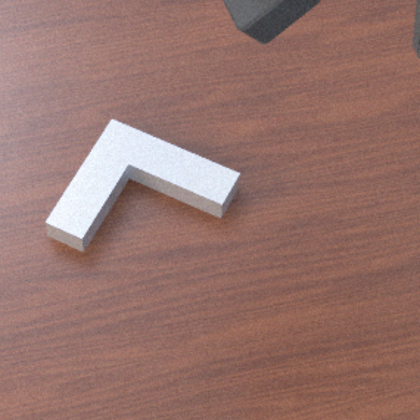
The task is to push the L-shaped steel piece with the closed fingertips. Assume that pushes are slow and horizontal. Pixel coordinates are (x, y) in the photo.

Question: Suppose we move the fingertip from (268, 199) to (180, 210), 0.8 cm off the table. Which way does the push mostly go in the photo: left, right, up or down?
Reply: left

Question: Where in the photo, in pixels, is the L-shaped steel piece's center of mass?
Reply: (135, 180)

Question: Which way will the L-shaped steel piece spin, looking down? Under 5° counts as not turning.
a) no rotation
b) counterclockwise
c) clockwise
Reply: c
